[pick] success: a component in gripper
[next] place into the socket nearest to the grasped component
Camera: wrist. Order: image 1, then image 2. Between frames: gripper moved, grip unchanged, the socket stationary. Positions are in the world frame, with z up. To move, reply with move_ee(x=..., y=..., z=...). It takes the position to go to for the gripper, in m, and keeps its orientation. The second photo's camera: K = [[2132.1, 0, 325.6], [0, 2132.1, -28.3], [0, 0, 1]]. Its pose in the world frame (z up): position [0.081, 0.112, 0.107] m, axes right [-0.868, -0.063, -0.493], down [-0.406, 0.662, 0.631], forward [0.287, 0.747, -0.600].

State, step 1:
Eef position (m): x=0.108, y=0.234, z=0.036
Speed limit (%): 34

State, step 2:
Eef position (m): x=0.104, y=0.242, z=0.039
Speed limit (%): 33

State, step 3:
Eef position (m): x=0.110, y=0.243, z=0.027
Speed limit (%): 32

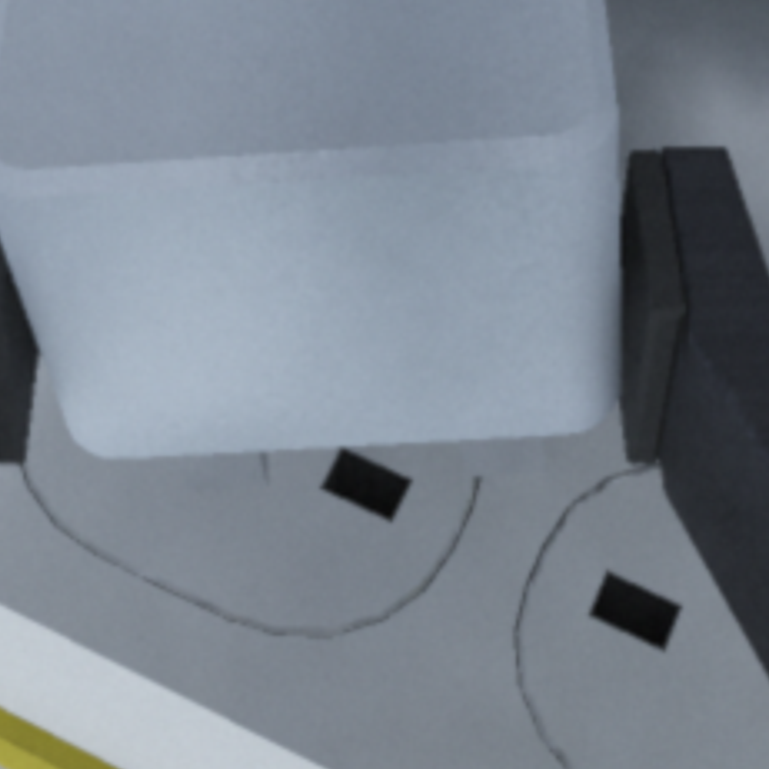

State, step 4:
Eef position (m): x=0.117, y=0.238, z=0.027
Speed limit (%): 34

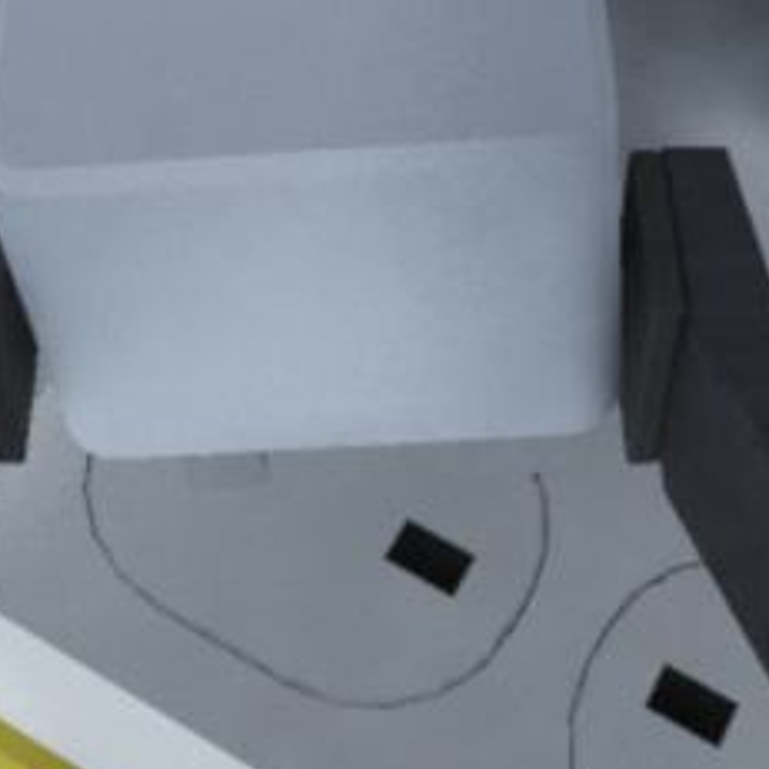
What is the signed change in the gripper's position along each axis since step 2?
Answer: x=0.013, y=-0.004, z=-0.012

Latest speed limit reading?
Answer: 34%

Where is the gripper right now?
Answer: x=0.117, y=0.238, z=0.027

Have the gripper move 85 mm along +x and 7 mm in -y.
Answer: move_ee(x=0.202, y=0.231, z=0.027)
